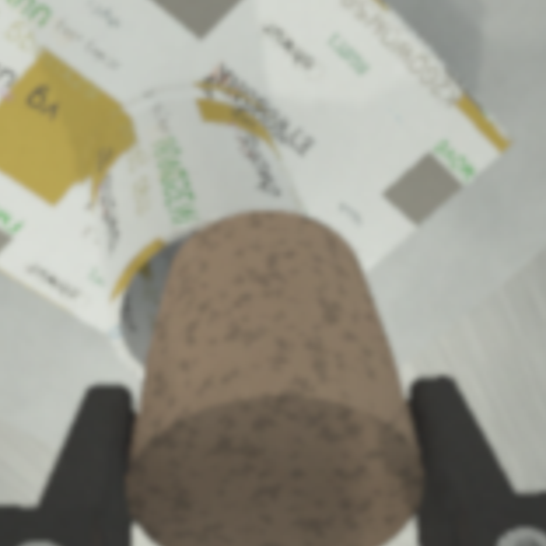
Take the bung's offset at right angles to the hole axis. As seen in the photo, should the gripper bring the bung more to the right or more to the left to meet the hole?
It should bring it more to the left.
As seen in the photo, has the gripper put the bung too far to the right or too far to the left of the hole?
It has put it too far to the right.
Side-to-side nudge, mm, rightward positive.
-7 mm
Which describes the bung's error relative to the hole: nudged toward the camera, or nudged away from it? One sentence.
It's nudged toward the camera.
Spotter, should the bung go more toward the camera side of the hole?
No
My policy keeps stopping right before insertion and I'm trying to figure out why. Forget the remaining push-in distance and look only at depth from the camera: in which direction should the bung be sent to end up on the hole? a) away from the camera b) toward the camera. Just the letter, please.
a
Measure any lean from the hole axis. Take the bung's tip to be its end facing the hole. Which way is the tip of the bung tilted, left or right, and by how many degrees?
Right, 11 degrees
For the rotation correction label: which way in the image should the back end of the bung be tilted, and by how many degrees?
Right, 11°
